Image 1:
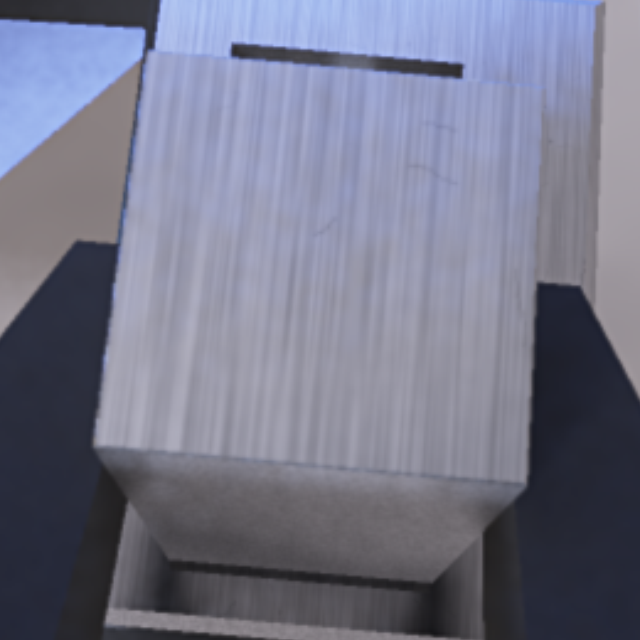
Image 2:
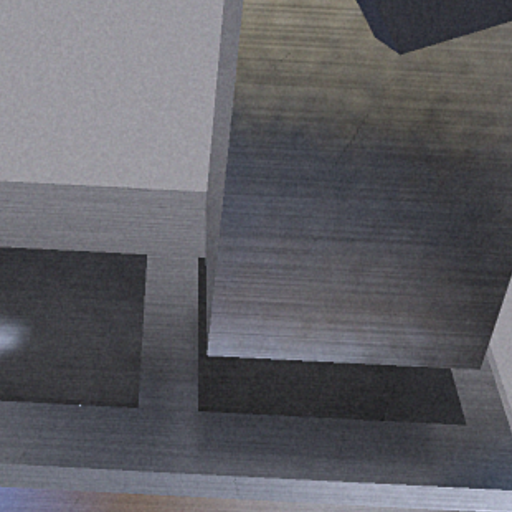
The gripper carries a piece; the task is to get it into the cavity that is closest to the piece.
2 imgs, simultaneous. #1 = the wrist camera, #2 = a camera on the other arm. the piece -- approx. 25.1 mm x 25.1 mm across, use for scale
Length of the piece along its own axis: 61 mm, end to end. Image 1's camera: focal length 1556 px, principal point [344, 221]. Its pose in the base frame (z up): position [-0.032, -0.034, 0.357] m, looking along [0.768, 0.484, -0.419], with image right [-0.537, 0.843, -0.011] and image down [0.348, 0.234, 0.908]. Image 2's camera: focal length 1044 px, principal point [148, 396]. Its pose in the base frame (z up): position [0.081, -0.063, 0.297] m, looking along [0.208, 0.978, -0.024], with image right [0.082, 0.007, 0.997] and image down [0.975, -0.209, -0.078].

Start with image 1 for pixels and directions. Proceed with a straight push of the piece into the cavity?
Yes. It's lined up and straight, so slide it straight in.

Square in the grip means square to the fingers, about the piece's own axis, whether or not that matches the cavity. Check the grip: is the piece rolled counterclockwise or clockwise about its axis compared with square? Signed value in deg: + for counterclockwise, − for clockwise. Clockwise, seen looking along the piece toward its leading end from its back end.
0.0
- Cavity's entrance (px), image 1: [311, 452]
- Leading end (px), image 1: [312, 440]
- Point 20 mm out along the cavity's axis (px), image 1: [314, 413]
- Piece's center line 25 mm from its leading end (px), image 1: [317, 386]
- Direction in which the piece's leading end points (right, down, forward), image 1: [-0.04, 0.31, 0.95]
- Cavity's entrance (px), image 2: [320, 333]
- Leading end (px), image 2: [330, 283]
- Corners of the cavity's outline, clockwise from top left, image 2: [197, 257], [423, 269], [466, 425], [198, 411]
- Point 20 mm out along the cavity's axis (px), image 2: [353, 164]
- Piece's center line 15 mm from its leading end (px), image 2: [356, 149]
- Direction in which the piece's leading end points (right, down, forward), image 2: [-0.04, 0.74, 0.67]
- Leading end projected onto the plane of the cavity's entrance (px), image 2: [320, 333]
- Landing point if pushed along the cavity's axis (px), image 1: [311, 452]
